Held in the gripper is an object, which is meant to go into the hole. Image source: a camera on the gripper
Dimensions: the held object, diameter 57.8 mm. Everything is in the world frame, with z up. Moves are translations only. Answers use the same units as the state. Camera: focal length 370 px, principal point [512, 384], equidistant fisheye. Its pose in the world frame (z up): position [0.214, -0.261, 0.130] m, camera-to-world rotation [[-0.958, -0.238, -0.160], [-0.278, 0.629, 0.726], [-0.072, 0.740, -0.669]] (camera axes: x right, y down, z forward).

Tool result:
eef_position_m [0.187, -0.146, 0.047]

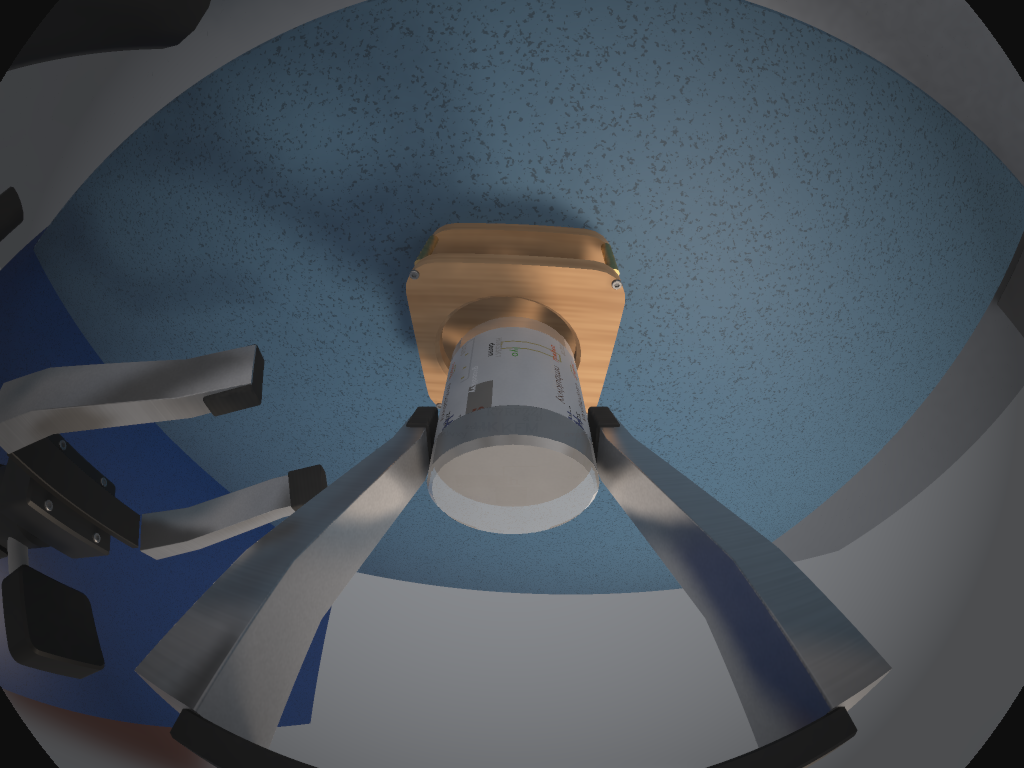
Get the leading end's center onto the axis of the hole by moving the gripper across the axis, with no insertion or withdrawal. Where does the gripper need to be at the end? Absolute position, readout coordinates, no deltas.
[0.190, -0.145, 0.047]
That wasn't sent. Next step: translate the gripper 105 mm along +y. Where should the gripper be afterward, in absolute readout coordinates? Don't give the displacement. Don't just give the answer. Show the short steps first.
Now at [0.187, -0.146, 0.047]
Move by [0.000, 0.105, 0.000]
x: 0.187 + 0.000 = 0.187
y: -0.146 + 0.105 = -0.041
z: 0.047 + 0.000 = 0.047
Answer: [0.187, -0.041, 0.047]
